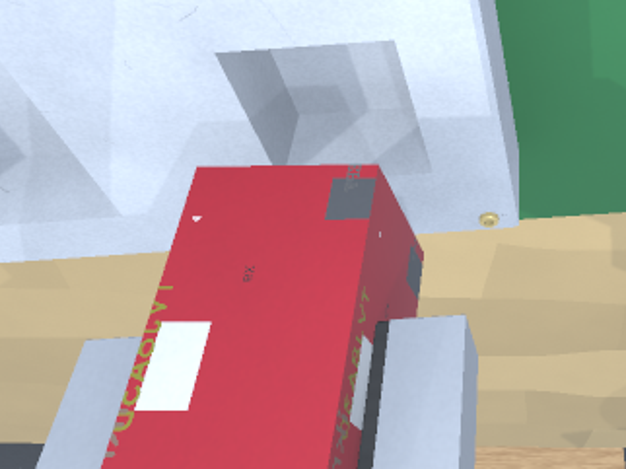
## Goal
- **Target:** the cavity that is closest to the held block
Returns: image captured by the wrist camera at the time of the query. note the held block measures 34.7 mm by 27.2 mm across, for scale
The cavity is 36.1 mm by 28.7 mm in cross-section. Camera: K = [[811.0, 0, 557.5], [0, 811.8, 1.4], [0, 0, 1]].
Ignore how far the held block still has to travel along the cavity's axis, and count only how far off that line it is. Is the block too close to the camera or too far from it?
Too far

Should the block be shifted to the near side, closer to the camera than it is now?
Yes

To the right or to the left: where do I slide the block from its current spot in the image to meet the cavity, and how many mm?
To the left, 1.2 mm

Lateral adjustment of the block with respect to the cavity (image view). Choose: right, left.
Left

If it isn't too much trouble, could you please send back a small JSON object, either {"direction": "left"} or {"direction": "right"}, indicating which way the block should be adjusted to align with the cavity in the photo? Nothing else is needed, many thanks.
{"direction": "left"}

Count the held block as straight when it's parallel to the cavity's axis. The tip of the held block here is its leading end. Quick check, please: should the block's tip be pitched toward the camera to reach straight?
No
